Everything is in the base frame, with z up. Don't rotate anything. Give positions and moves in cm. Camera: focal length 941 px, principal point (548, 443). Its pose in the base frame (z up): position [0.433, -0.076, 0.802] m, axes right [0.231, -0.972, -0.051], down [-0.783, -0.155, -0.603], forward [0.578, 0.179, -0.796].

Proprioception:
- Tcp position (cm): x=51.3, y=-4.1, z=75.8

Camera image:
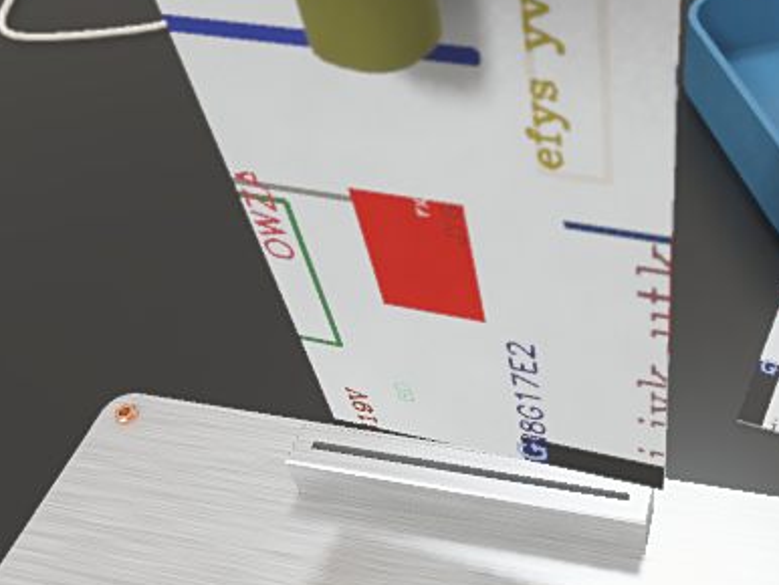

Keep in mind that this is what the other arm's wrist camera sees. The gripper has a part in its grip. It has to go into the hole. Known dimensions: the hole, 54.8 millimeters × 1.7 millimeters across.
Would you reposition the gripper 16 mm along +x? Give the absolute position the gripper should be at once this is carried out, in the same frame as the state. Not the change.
x=52.9, y=-4.1, z=75.8
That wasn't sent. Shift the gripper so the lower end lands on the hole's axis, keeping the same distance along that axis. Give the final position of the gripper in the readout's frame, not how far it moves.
x=51.5, y=-3.5, z=75.8
